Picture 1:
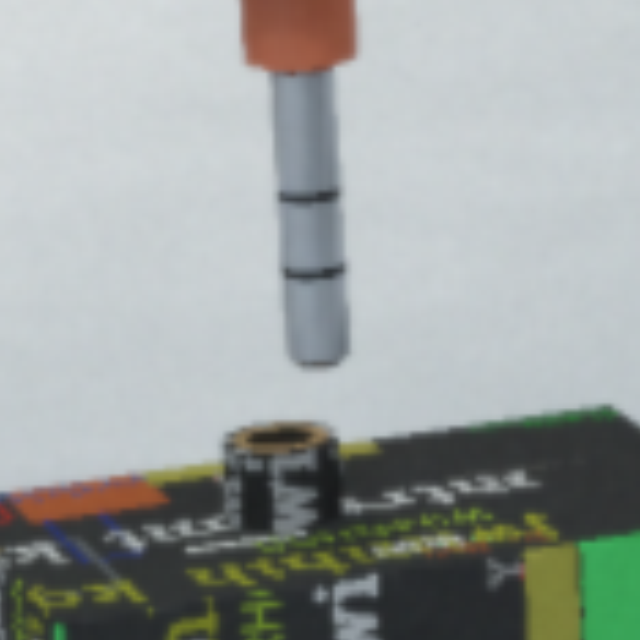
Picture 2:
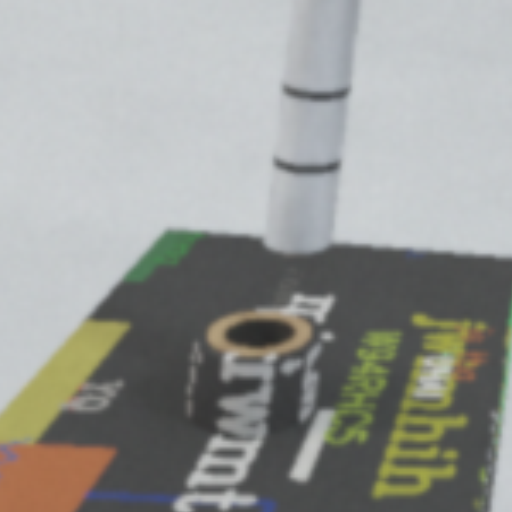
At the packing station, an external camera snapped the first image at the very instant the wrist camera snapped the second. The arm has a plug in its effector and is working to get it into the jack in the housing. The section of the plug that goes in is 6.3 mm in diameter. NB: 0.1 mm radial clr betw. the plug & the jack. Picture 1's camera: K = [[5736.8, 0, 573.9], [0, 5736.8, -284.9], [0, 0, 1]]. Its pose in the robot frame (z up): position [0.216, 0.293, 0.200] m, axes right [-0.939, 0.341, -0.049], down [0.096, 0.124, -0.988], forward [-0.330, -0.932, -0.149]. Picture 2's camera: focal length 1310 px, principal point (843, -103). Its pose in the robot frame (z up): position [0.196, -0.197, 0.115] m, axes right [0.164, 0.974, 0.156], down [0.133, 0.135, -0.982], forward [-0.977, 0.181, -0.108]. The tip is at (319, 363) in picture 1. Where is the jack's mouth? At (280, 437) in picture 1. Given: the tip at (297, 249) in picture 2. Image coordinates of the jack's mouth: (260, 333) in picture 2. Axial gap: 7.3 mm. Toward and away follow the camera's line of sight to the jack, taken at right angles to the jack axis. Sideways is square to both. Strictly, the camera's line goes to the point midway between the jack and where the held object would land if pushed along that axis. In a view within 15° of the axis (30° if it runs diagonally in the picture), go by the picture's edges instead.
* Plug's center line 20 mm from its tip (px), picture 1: (307, 160)
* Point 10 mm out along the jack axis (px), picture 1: (274, 336)
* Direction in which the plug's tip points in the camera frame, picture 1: [0.05, 0.99, 0.15]
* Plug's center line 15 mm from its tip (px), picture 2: (314, 105)
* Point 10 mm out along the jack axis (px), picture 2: (271, 236)
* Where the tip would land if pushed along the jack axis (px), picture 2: (289, 317)
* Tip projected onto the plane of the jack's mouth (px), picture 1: (323, 436)
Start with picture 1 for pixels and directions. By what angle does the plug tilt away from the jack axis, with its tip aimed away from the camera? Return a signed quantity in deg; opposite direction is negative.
0
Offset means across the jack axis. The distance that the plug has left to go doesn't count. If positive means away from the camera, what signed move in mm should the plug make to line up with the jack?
+0.7 mm
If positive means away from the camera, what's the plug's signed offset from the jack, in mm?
-0.7 mm
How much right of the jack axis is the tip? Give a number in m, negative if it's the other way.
0.0041
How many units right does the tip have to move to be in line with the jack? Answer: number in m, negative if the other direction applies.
-0.0041
